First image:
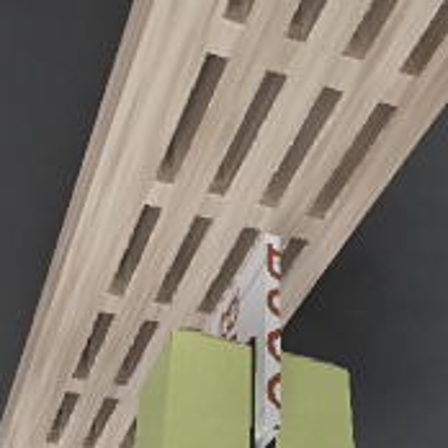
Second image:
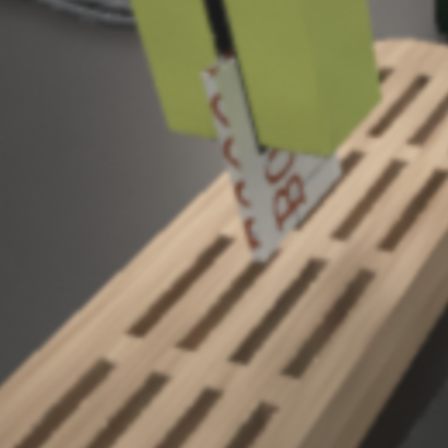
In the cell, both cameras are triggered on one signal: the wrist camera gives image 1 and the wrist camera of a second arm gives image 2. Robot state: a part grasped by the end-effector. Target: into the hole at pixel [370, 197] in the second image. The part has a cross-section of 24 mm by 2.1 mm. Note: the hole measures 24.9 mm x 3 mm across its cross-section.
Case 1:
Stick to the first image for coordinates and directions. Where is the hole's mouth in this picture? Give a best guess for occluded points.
(297, 153)

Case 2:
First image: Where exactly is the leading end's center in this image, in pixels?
(243, 281)

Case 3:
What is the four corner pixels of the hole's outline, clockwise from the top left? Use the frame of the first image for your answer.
(324, 87), (344, 93), (274, 209), (257, 205)

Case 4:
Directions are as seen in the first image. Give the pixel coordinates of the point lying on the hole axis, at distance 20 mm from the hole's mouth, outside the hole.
(310, 257)

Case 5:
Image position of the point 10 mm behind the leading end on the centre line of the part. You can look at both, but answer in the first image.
(241, 333)

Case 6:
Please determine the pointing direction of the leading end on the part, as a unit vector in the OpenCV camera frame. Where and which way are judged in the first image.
[0.02, -0.77, 0.63]

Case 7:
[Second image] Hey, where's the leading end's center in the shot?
(299, 214)

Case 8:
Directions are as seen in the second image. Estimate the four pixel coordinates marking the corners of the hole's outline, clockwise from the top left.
(393, 158), (408, 162), (345, 240), (329, 237)

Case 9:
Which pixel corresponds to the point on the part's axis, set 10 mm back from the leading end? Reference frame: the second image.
(287, 162)

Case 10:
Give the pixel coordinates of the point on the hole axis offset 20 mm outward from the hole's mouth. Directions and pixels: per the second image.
(361, 102)

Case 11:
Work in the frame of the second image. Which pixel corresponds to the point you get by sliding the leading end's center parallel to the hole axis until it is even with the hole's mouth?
(306, 262)

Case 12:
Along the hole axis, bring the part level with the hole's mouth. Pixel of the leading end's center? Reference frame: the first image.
(240, 233)

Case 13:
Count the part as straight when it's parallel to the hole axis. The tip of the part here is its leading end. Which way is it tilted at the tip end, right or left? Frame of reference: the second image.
right

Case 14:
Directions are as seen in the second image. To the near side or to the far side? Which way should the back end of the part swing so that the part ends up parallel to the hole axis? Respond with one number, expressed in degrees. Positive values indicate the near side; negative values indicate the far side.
2.0

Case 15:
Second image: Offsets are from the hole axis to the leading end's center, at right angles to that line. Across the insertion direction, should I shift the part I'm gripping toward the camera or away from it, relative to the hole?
I should shift it away from the camera.
